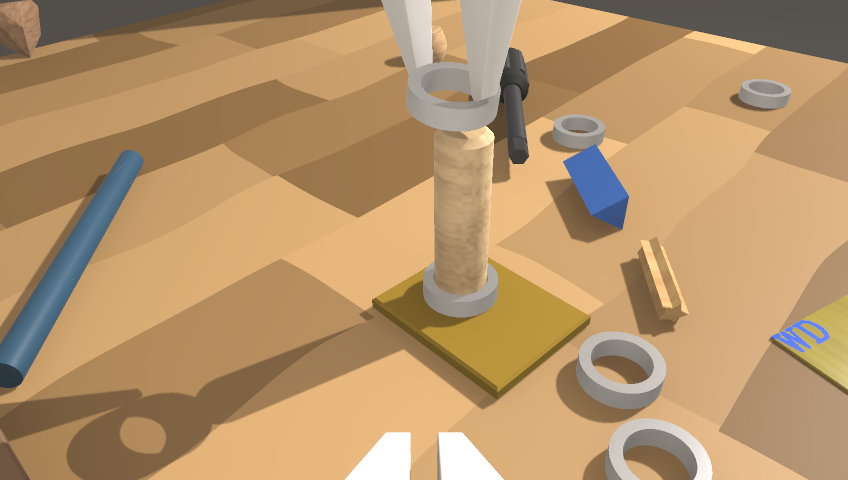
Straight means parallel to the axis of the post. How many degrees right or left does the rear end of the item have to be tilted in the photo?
6° left.
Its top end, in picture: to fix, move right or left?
left
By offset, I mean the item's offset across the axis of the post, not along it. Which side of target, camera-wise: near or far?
Near.
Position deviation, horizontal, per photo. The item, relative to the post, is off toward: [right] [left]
Left
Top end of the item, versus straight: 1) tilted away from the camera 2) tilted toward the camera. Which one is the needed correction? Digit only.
1
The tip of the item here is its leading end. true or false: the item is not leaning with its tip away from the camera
false
